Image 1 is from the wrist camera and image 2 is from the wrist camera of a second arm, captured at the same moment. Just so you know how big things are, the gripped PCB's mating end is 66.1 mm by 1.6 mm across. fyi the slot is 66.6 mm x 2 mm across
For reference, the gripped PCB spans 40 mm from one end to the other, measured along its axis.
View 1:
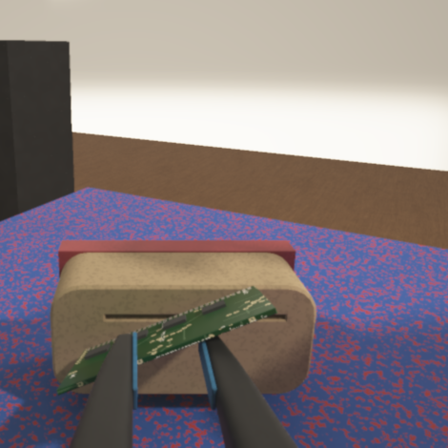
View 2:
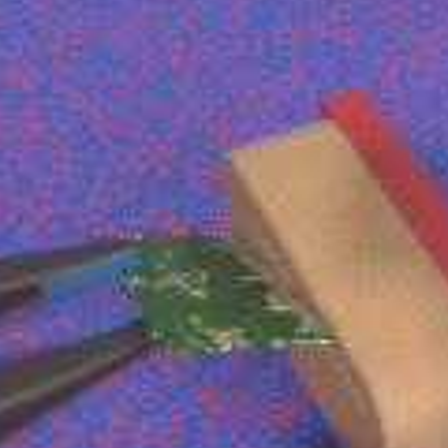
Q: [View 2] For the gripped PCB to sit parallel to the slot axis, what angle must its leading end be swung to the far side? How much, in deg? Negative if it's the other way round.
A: -12

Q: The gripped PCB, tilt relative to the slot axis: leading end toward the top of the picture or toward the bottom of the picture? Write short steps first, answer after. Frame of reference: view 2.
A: Leading end at (276, 280)
30 mm back along its center line: (163, 286)
If it were straight, that would be at (166, 321)
The difference has a component of 32.9 px toward the top of the picture
At about 4.05 px/mm, that's 32.9 / 4.05 = 8.1 mm
Its rear end leans asin(8.1 / 30) = 16° that way, so its leading end points toward the bottom of the picture
Final answer: Down

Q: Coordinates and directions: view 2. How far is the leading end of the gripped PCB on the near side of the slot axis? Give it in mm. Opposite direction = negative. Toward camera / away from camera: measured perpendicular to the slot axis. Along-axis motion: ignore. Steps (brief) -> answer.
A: View 2: leading end at (276, 280), slot at (302, 307)
View 1: leading end at (169, 320), slot at (195, 317)
Let g be the gap along the axis, d the offset away from view 2's camera, and s the offset downward in view 2
s ≈ -8.5 mm
In view 2 it looks 4.0 mm out along the axis: 0.97 g + 0.25 d = 4.0
In view 1 it looks -9.5 mm across the axis (right is positive): -0.76 d + 0.65 s = -9.5
Solving: g = 2.8 mm, d = 5.2 mm
Final answer: -5.2

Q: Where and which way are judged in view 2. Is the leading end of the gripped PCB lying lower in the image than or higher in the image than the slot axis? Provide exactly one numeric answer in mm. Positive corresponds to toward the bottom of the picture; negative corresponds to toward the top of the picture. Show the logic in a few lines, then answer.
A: Leading end at (276, 280), slot at (302, 307)
Gap along the axis ≈ 2.8 mm
Pushed straight in, it lands at (286, 277)
Its miss has a component of 33.8 px toward the top of the picture
Scale that way ≈ 3.96 px/mm
Offset = 33.8 / 3.96 = 8.5 mm
Final answer: -8.5

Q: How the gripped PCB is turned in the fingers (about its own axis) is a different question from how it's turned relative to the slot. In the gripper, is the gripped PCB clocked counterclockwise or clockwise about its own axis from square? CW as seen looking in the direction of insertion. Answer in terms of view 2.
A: Counterclockwise

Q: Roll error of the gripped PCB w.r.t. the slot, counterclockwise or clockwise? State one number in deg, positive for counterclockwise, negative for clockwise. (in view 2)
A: +23

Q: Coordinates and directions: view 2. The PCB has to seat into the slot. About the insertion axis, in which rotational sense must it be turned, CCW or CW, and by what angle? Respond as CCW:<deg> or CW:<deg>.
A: CW:23

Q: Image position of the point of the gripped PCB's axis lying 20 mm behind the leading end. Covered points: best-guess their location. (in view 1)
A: (167, 334)

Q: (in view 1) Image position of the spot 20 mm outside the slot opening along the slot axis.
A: (203, 350)

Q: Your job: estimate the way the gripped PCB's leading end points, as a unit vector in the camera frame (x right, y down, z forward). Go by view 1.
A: [0.10, 0.04, 0.99]

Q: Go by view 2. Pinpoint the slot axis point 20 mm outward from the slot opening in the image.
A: (229, 334)

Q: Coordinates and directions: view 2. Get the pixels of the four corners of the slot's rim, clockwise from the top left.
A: (251, 217), (361, 404), (361, 409), (251, 222)

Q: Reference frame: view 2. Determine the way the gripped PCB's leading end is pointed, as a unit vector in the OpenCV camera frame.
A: [0.93, -0.05, 0.37]

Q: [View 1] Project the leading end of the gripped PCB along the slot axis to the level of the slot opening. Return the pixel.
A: (168, 315)

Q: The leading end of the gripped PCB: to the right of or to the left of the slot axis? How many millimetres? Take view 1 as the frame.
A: Left, 9.6 mm

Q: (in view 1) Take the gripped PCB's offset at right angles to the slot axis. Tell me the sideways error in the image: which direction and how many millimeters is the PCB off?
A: Left, 9.6 mm
